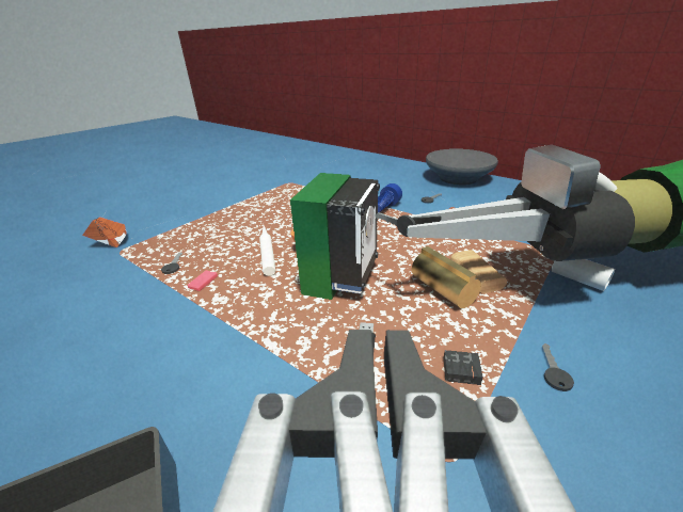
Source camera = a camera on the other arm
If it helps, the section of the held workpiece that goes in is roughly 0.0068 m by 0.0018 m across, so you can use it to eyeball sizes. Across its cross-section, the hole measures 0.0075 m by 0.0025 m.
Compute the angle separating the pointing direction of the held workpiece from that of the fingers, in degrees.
55

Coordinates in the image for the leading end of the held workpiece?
(375, 215)

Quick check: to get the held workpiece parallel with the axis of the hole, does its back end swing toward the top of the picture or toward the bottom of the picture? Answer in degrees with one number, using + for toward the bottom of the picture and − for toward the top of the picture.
-11

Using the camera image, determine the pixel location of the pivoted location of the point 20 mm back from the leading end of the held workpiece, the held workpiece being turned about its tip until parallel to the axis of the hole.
(397, 217)

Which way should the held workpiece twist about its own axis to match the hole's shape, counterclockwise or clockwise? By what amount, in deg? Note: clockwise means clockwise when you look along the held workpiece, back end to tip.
Can't tell exactly from this view: somewhere between 52 degrees clockwise and 14 degrees counterclockwise. A closer look or another angle would help.

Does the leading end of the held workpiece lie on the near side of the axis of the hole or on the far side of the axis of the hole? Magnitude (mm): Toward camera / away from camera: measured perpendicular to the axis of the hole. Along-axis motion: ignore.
Unclear from this view: probably between 8 mm to the near side and 13 mm to the far side. A closer look or another angle would help.

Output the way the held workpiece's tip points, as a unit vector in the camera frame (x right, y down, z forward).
[-0.69, -0.33, 0.64]

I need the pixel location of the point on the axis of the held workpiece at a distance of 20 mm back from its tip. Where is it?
(392, 221)

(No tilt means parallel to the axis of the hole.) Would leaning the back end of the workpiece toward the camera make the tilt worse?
Yes

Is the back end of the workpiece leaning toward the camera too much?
Yes

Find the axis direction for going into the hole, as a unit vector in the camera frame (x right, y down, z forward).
[-0.96, -0.13, 0.26]

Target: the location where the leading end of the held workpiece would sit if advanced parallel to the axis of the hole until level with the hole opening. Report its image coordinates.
(370, 214)
